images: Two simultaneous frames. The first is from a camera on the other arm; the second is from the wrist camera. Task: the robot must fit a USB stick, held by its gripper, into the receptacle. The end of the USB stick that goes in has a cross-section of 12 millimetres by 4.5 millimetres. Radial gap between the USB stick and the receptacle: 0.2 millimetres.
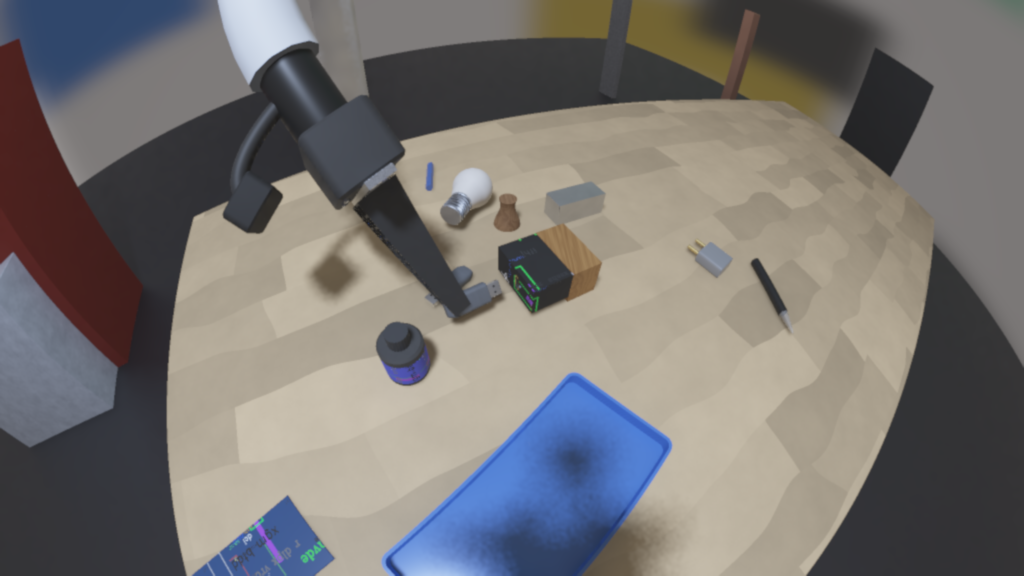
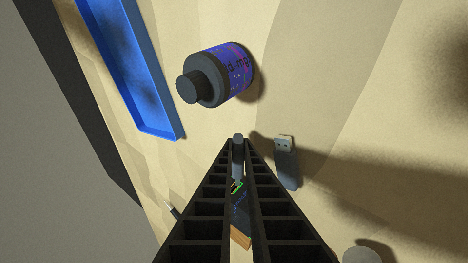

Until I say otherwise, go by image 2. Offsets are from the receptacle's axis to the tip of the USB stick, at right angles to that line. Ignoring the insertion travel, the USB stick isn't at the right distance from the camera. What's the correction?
Move it farther from the camera.

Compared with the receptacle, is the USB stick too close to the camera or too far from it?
Too close
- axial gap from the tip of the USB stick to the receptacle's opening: 0.015 m

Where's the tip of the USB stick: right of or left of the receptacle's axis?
right

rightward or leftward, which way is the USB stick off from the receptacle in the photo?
rightward
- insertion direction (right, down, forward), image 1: [0.87, -0.35, 0.35]
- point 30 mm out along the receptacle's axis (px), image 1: (485,295)
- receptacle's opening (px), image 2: (233,187)

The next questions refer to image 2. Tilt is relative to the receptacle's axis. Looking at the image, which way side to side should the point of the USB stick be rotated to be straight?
Left

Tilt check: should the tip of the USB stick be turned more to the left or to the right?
left
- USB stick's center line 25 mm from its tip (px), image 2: (237,161)
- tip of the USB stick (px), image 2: (237,180)
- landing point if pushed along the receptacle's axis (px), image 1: (514,279)
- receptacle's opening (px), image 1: (517,282)
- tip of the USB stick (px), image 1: (499,286)

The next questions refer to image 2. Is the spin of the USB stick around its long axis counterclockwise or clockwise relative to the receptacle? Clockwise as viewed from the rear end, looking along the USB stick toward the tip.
counterclockwise

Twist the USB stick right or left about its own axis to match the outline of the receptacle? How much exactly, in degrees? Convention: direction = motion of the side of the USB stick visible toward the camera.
left, 36.2 degrees
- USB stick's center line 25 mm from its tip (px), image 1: (473,297)

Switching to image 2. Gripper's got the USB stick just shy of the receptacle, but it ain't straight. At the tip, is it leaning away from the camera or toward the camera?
Toward

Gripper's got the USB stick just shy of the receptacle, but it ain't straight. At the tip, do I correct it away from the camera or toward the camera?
Away
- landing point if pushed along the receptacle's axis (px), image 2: (236,189)
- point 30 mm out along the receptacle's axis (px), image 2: (235,168)

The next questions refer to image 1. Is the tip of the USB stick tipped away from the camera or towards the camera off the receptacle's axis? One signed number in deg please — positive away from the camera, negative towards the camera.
+2.5

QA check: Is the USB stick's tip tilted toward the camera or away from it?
The tip is tilted 2.5° away from the camera.
